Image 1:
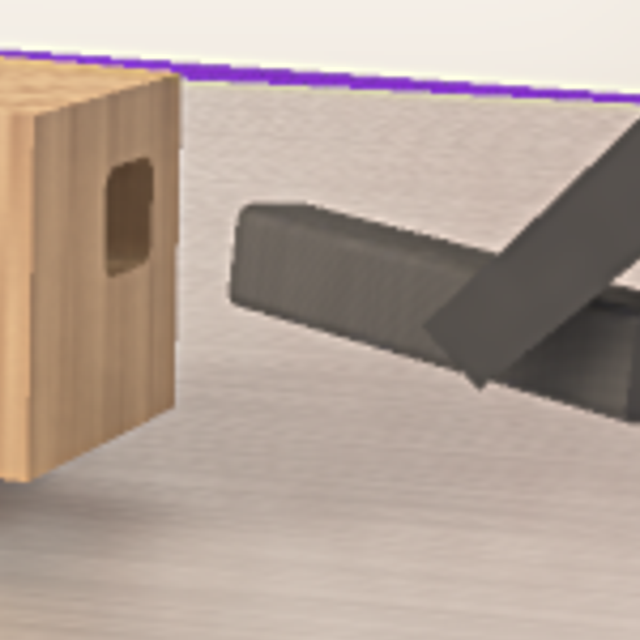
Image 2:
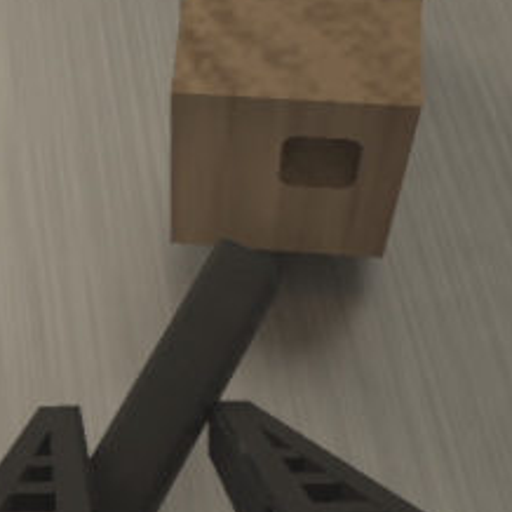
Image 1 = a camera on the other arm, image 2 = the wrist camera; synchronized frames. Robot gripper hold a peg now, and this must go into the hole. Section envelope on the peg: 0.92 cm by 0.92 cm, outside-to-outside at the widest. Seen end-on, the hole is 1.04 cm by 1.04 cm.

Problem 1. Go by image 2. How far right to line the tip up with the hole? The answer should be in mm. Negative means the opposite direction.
+8

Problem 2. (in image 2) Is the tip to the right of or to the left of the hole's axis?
left
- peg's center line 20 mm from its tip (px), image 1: (440, 301)
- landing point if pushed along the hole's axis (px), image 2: (256, 160)
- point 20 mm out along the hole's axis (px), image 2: (314, 288)
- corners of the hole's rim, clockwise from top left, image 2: (283, 135), (364, 140), (354, 189), (277, 185)

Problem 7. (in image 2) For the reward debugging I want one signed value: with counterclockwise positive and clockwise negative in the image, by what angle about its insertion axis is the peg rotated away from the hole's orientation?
-5°

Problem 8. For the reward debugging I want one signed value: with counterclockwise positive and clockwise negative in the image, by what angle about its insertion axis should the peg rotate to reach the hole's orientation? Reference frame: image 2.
5°
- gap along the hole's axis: 18 mm
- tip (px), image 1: (269, 253)
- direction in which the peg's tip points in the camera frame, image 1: [-0.63, -0.13, 0.76]
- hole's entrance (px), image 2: (319, 163)
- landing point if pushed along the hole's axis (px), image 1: (89, 232)

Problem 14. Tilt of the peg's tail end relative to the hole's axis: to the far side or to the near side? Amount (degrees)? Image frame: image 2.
1 degree to the far side
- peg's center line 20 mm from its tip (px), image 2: (176, 393)
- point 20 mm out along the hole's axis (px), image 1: (329, 239)
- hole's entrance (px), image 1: (128, 216)

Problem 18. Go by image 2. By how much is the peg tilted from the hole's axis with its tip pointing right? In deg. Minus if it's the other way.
+22

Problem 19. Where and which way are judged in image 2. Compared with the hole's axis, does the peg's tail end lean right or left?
left
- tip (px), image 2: (247, 268)

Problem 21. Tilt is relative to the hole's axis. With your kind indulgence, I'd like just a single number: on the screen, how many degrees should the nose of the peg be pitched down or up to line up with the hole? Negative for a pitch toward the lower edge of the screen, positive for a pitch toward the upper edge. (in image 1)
-6°

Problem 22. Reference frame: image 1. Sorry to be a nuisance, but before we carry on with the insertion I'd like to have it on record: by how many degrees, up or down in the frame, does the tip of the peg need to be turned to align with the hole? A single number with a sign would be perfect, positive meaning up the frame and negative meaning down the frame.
-6°
